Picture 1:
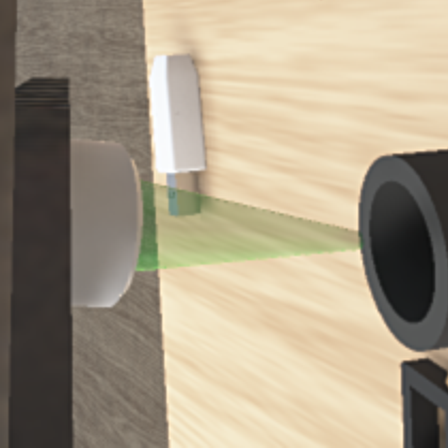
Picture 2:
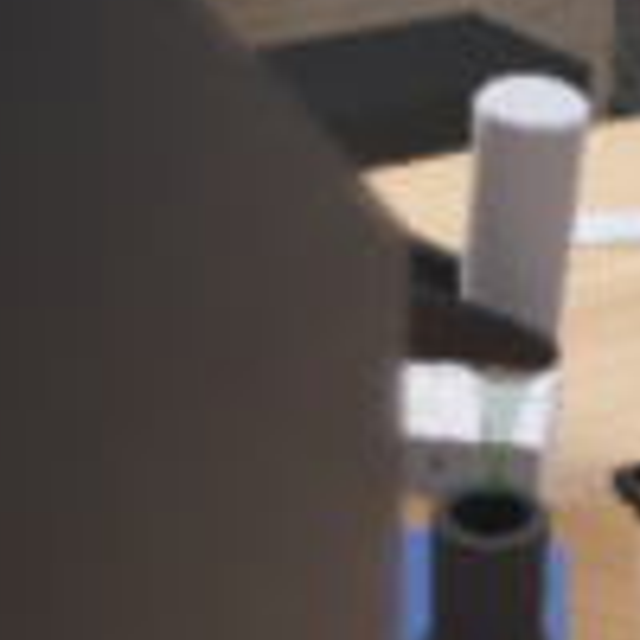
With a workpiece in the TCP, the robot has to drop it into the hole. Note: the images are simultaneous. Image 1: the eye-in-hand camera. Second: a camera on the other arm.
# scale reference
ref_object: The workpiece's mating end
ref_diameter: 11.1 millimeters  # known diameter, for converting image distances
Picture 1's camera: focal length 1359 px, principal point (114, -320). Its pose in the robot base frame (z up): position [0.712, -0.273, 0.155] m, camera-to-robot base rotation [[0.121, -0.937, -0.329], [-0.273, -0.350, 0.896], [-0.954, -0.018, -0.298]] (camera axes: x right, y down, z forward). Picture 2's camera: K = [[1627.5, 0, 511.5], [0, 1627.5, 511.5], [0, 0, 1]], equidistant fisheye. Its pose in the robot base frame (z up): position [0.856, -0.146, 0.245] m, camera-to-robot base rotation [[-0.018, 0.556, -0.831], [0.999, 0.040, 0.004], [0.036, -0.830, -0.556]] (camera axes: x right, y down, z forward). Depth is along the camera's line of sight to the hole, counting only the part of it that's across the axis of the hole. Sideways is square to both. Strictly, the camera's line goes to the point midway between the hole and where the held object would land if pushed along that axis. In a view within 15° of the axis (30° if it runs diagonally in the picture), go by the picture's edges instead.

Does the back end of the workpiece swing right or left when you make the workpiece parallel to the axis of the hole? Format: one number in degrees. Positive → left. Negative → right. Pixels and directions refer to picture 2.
3
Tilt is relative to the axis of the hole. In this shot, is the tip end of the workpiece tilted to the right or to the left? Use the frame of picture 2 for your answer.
It's tilted to the left.
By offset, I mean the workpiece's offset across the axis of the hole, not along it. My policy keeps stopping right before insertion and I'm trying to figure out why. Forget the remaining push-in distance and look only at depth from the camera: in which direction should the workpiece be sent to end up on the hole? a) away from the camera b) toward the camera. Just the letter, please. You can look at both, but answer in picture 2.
a
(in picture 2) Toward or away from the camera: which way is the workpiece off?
Toward the camera
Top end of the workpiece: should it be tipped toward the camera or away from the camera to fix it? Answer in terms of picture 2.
away
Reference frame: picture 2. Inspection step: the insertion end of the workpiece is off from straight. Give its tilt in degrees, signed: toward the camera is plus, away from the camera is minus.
-9°
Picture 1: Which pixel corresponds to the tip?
(359, 240)
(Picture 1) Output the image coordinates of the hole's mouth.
(400, 250)
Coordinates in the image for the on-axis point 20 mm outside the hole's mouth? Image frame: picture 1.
(260, 267)
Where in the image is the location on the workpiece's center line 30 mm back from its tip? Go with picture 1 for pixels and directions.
(143, 225)
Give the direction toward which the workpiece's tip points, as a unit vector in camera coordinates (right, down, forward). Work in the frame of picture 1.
[0.94, 0.18, 0.29]
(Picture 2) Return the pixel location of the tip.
(491, 491)
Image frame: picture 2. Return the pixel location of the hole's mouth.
(490, 512)
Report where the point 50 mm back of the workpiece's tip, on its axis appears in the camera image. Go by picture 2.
(513, 281)
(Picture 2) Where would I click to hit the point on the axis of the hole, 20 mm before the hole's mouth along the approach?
(493, 426)
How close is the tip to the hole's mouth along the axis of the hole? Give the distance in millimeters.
6.6 mm
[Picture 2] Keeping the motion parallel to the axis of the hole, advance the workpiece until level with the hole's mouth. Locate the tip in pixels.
(490, 519)
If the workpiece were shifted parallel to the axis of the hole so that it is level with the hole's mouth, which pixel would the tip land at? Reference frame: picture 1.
(404, 235)
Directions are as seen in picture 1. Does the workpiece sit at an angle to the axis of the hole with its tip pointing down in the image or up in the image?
down
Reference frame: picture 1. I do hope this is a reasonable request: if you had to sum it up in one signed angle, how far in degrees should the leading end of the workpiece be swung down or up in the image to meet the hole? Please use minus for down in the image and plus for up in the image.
+9°
